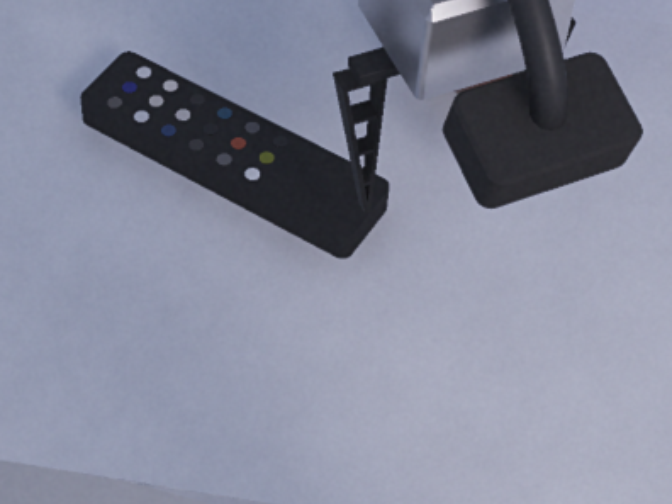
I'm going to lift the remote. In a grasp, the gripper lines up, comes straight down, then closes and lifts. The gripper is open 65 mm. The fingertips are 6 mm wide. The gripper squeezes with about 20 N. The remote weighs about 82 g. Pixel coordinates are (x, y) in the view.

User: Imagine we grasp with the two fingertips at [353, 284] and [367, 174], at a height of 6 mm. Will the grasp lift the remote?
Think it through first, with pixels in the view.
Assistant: Way in: clear.
The fingers overlap it by 11 mm from their tips.
They meet a corner or a slope.
That's too steep for friction to hold.
Answer: No
